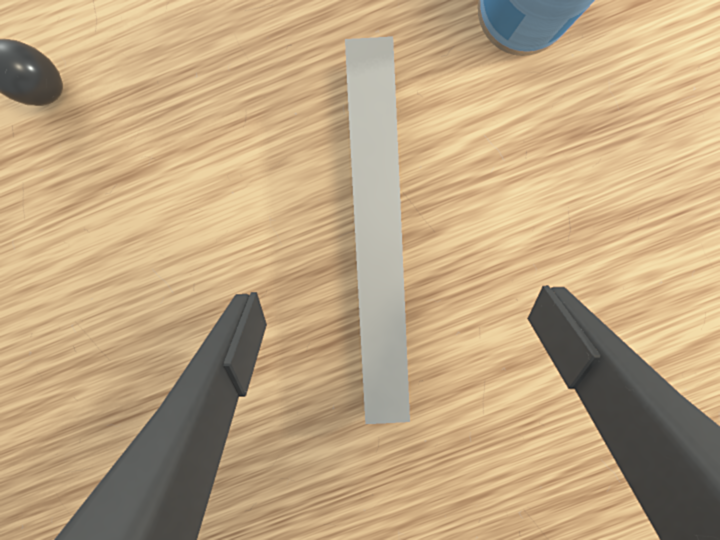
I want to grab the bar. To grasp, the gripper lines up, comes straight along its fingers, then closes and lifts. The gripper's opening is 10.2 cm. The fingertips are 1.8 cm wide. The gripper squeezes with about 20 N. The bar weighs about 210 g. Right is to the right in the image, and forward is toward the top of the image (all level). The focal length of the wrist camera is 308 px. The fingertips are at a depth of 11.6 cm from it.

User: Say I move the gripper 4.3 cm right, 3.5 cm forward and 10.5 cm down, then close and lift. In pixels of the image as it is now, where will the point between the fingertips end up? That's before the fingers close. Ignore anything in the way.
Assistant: (440, 230)

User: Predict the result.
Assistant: A finger hits the bar on the way in.

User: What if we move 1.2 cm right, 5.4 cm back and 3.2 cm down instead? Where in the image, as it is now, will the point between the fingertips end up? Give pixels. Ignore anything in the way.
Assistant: (414, 401)

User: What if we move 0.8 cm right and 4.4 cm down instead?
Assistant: (403, 290)

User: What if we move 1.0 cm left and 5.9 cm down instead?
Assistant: (368, 286)

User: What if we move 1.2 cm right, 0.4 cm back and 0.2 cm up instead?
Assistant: (430, 317)
